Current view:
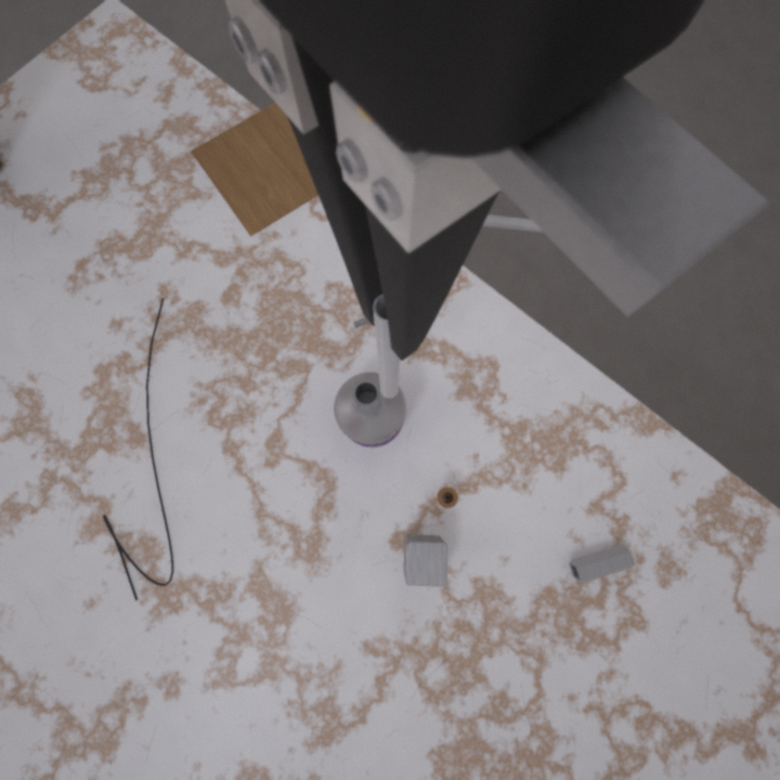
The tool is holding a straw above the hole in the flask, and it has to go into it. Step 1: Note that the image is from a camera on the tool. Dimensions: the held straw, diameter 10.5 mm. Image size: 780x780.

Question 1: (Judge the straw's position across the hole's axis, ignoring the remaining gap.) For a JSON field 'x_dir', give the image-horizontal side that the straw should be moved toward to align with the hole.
left
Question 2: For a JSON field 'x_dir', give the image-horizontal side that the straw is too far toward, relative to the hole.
right
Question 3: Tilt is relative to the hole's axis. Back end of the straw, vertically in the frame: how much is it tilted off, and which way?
3.5°, up
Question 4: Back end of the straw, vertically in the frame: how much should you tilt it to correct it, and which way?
3.5°, down
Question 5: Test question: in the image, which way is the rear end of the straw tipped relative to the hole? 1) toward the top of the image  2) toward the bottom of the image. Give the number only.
1
